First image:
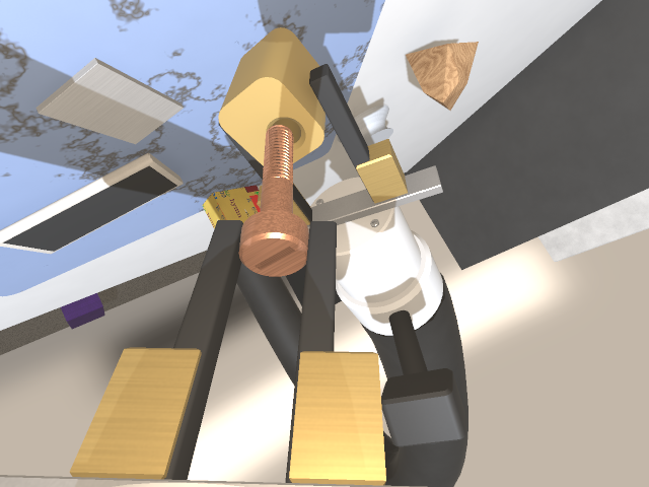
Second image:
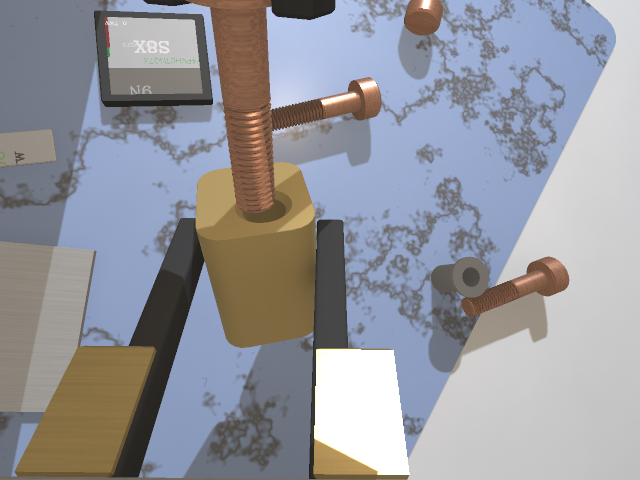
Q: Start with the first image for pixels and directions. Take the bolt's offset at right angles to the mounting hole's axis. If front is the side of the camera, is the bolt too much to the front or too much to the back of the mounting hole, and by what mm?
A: Too much to the back, 1 mm.
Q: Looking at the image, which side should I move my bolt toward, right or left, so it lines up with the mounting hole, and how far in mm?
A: Right, 2 mm
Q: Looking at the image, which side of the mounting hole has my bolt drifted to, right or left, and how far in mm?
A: Left, 2 mm
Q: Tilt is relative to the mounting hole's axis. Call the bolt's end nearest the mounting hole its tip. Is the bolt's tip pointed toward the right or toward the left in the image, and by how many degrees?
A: Toward the left, 5.1°
